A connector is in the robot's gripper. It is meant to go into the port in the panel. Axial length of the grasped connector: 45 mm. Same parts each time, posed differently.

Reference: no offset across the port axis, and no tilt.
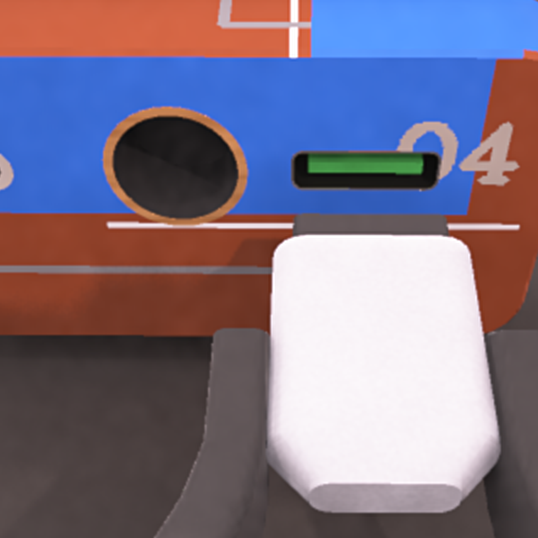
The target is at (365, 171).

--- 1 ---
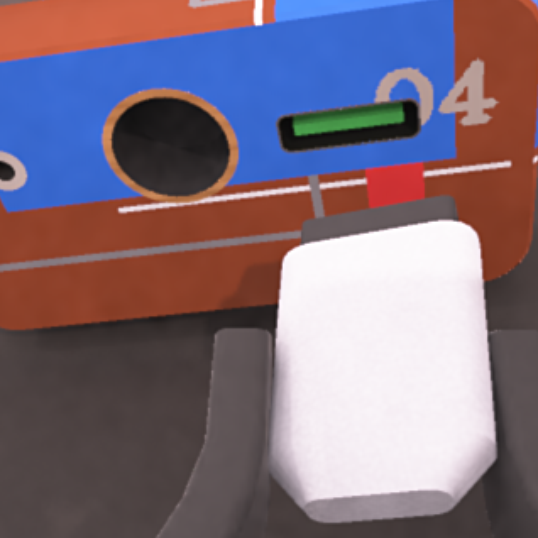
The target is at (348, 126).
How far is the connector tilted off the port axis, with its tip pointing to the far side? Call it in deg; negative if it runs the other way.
-4
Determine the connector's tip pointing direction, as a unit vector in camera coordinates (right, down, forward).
[0.05, -0.83, 0.55]

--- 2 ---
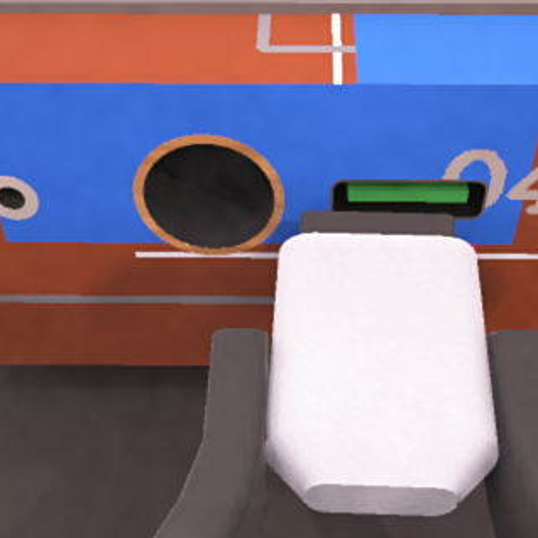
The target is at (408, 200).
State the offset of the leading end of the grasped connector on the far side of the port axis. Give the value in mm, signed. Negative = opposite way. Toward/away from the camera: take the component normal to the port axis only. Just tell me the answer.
0
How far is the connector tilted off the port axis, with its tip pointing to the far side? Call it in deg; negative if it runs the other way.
-1
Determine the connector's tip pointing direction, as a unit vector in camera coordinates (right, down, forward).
[0.04, -0.80, 0.60]

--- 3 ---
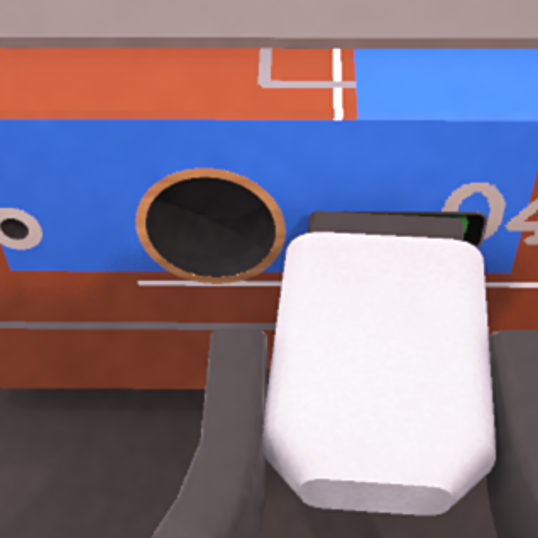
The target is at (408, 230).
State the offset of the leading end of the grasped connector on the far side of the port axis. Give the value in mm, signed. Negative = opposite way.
-3
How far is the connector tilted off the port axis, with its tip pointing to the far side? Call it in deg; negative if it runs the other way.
1
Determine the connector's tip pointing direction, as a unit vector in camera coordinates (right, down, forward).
[0.08, -0.79, 0.61]

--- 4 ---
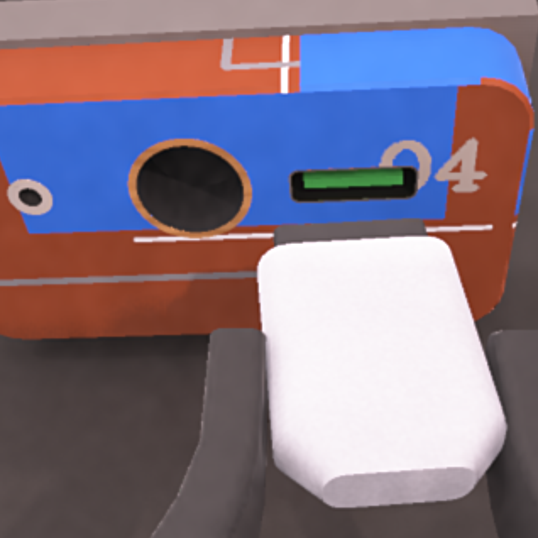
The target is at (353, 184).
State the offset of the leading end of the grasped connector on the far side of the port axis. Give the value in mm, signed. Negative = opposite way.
-13
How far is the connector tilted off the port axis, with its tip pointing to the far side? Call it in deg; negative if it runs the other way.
4
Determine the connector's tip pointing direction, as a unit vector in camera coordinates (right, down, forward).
[-0.09, -0.74, 0.67]
